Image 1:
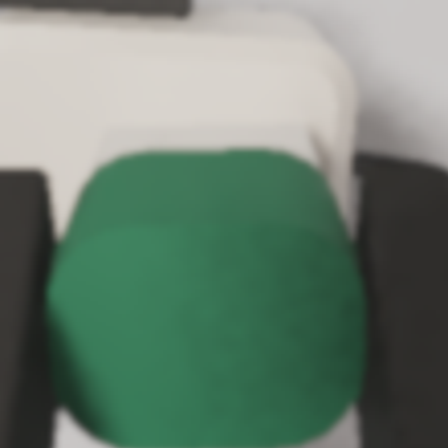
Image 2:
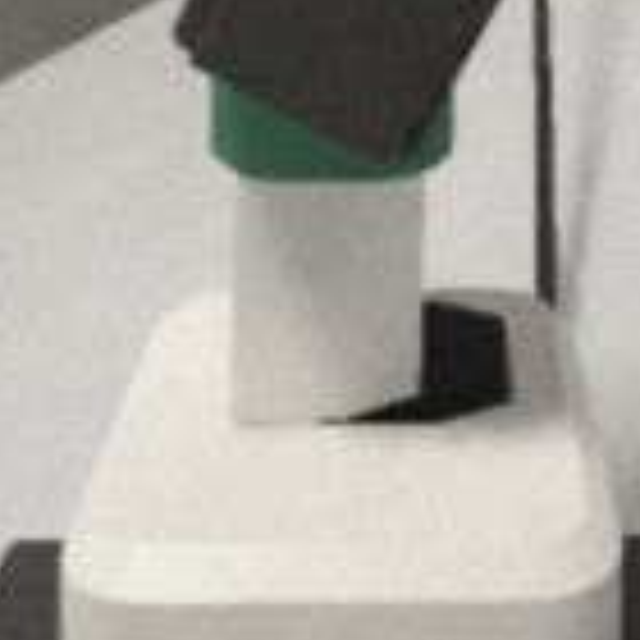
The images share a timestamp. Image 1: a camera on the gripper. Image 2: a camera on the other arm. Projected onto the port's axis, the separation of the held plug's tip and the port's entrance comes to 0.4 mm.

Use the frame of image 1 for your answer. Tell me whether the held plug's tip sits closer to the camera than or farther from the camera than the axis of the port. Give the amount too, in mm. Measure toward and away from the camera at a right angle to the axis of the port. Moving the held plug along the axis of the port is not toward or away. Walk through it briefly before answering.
Image 1: leading end at [206, 191], port at [204, 260]
Image 2: leading end at [324, 353], port at [419, 357]
Let g be the gap along the axis, d the offset away from image 1's camera, and s the offset to the right in image 1
s ≈ 0.6 mm
In image 1 it looks -5.9 mm out along the axis: 0.31 g + 0.95 d - 0.01 s = -5.9
In image 2 it looks 0.3 mm out along the axis: 0.9 g + 0.05 d + 0.44 s = 0.3
Solving: g = 0.4 mm, d = -6.3 mm
=> closer, 6.3 mm

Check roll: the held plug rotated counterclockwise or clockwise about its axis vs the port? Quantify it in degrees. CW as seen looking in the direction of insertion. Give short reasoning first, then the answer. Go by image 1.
Across its leading end, its midline runs from [109, 193] to [303, 188]
Matched to the port, that would run from [109, 185] to [303, 196]
So it's rolled about 5° counterclockwise
=> counterclockwise, 5°
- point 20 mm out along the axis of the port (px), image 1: [209, 346]
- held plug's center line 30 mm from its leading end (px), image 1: [206, 325]
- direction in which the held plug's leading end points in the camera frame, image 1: [-0.01, -0.32, 0.95]
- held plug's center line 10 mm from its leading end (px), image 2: [328, 206]
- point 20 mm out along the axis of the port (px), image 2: [421, 61]
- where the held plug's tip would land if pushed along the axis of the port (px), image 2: [324, 358]
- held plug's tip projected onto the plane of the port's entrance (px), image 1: [206, 190]

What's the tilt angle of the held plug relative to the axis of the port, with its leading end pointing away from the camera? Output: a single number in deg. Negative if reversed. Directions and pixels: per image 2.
1
